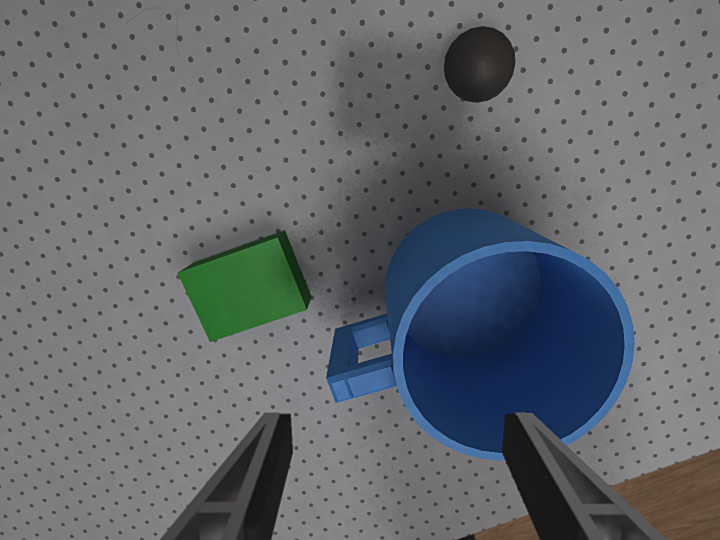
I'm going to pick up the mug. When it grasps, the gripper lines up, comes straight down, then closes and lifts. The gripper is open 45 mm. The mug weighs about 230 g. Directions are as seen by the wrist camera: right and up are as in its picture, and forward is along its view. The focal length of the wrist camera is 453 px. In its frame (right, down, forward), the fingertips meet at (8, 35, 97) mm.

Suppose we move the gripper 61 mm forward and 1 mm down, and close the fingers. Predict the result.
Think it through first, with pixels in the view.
Open fingertips: (318, 372) and (447, 372)
Their height above the table: 92 mm
Way in: clear.
Between the pads: nothing. They close 7 mm short of it.
Answer: The fingers miss it, and close on air.
